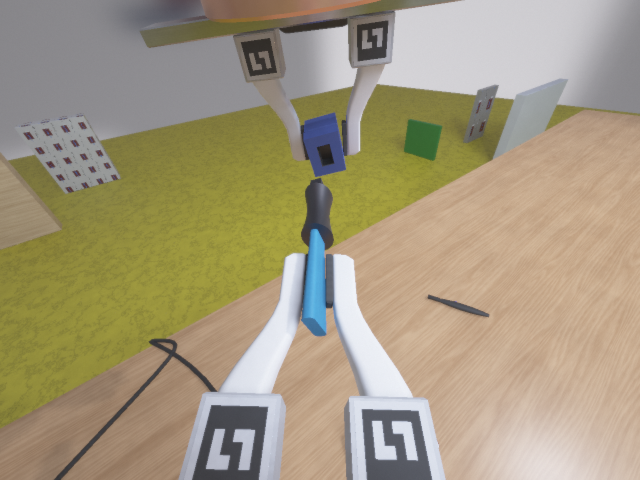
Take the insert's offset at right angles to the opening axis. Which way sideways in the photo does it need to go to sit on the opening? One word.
right
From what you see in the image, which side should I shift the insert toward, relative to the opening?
The right
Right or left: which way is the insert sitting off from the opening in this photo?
left
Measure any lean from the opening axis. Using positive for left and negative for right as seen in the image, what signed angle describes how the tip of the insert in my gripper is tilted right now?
-2°
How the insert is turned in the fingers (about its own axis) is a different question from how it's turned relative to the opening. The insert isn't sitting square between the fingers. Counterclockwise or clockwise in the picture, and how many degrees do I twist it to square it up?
Clockwise, 20°
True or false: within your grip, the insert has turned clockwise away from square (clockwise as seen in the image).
False
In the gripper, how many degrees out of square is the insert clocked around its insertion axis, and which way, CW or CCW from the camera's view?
20° CCW
